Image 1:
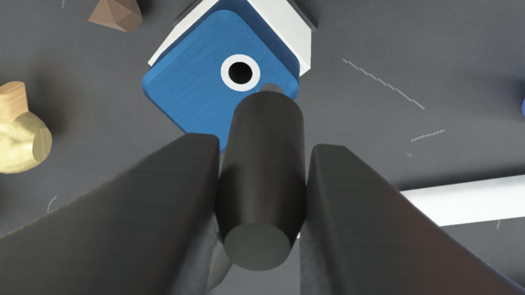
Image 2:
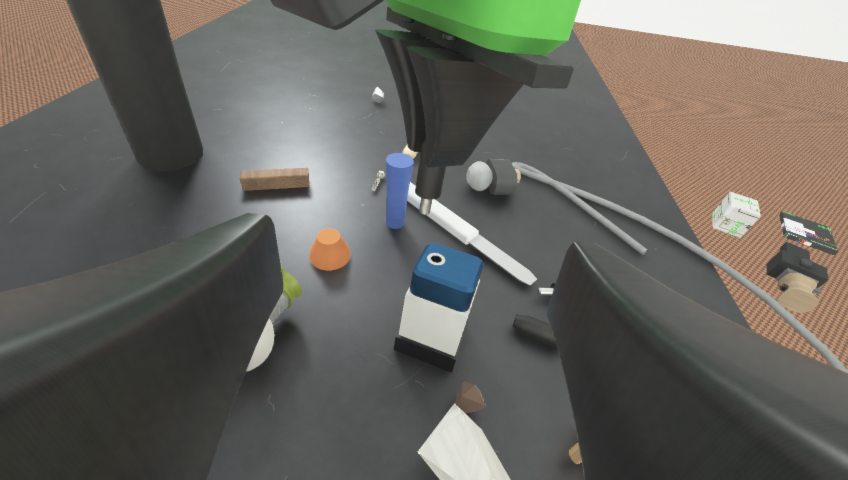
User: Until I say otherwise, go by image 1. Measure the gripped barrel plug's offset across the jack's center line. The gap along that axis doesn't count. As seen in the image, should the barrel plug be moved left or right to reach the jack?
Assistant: Left
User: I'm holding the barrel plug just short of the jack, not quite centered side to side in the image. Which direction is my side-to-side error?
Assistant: Rightward.
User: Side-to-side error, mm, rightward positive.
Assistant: 7.3 mm
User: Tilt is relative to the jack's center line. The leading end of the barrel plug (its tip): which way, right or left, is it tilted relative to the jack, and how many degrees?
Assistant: Left, 2°
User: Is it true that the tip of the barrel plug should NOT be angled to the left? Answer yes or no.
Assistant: yes
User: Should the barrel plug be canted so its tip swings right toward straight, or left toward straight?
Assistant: Right
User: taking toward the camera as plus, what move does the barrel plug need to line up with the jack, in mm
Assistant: -8.2 mm
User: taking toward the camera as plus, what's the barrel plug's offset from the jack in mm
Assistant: +8.2 mm
